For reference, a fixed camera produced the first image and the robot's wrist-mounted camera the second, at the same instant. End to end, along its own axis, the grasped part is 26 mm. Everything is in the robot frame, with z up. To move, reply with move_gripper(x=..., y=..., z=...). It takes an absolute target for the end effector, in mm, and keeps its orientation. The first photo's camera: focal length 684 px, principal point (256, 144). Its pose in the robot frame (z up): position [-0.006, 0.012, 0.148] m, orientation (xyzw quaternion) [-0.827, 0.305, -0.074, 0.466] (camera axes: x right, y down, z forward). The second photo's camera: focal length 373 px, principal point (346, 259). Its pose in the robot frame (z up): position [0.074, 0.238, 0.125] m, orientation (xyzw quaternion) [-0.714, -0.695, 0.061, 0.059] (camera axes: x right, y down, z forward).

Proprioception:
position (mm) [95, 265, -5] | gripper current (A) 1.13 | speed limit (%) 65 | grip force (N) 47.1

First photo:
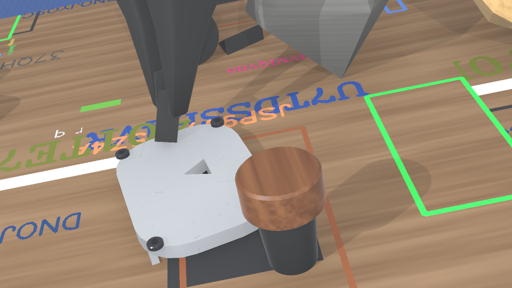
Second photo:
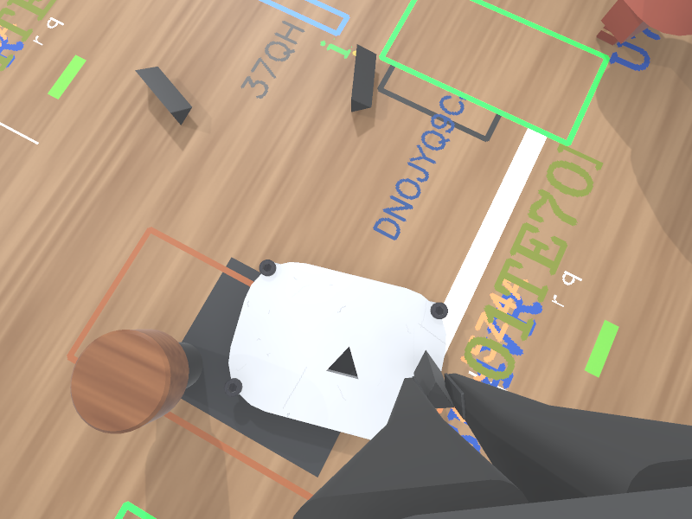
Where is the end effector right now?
[95, 265, -5]

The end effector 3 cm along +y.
move_gripper(x=95, y=295, z=-5)

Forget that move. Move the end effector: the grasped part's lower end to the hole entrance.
move_gripper(x=95, y=234, z=-6)
